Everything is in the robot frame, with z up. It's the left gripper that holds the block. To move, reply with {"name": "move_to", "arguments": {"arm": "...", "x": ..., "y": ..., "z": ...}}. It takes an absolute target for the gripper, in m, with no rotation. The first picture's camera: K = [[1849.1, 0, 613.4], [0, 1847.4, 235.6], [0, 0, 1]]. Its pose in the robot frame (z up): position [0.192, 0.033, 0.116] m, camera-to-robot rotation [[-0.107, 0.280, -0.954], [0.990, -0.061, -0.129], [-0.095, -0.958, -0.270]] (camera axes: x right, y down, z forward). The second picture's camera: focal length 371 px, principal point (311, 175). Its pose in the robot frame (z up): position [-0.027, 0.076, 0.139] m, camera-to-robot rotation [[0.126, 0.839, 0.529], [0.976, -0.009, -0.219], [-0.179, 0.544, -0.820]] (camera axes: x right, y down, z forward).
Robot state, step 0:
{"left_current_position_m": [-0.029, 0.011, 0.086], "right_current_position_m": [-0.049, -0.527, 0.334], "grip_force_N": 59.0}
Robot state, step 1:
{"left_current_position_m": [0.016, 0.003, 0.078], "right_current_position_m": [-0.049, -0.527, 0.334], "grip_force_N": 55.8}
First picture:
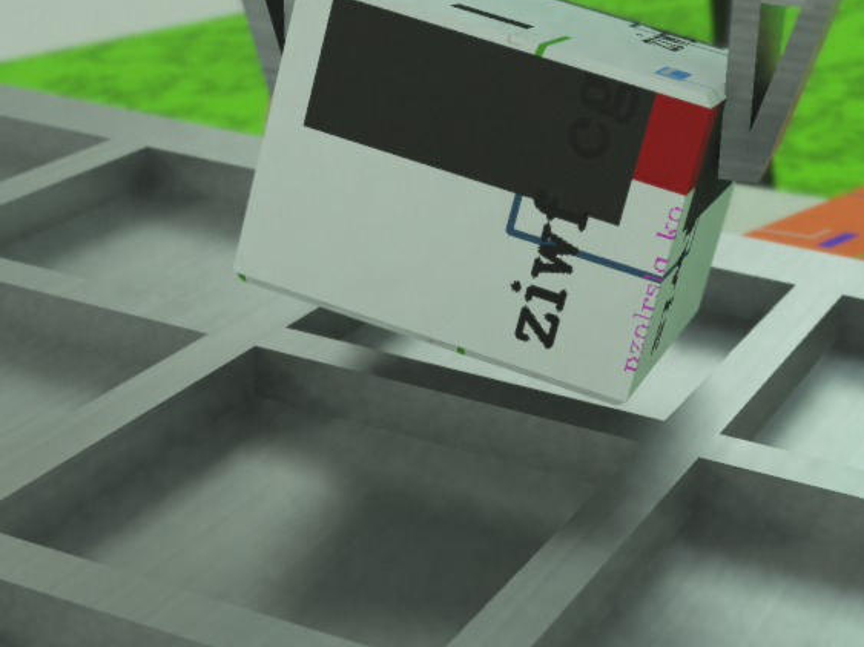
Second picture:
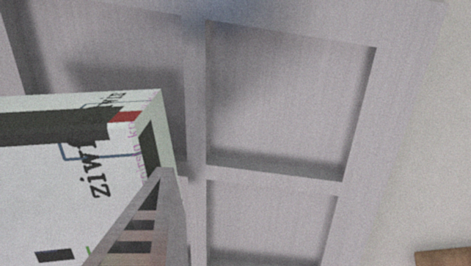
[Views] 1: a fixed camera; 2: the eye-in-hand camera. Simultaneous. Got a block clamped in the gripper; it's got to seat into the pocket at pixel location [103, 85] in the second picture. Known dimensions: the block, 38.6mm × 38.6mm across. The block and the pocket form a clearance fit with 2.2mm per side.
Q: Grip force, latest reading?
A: 55.8 N
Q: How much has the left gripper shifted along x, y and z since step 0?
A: [0.045, -0.008, -0.008]
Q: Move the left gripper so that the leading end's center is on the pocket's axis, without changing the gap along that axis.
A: {"name": "move_to", "arguments": {"arm": "left", "x": -0.002, "y": 0.008, "z": 0.078}}
